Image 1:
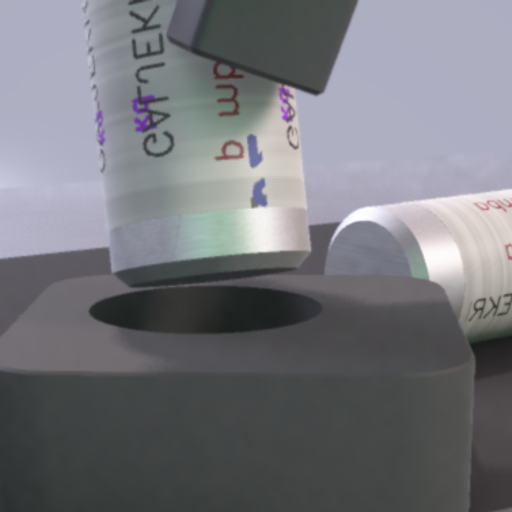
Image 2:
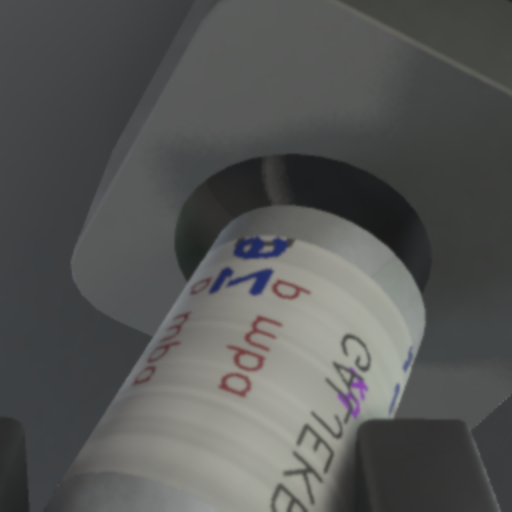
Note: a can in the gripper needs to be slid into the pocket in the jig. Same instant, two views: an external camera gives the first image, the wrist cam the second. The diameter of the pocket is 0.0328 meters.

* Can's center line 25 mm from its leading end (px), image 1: (193, 95)
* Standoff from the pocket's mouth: 4.8 mm
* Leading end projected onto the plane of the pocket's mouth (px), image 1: (213, 311)
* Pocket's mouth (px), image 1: (205, 307)
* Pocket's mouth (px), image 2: (300, 255)
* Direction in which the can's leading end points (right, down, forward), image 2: [0.39, -0.54, 0.74]
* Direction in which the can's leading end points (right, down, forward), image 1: [0.11, 0.99, 0.04]
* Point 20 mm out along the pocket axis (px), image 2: (284, 379)
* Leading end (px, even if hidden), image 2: (319, 284)
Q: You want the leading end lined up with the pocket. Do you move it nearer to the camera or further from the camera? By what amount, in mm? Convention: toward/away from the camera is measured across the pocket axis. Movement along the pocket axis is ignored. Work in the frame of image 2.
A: Further, 0.2 mm
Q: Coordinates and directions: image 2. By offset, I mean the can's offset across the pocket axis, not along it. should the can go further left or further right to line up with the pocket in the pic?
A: further left
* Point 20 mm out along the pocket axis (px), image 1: (203, 164)
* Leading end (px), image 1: (213, 277)
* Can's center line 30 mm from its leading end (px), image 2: (222, 480)
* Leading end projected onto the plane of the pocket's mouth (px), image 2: (322, 257)
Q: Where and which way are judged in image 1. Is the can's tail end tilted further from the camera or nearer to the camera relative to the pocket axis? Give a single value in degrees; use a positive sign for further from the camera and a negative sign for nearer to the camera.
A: 13.7
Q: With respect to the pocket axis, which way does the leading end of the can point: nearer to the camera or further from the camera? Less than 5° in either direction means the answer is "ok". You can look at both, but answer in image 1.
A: Nearer
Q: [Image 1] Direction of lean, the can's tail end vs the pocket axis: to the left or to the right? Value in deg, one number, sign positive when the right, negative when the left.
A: -5.5
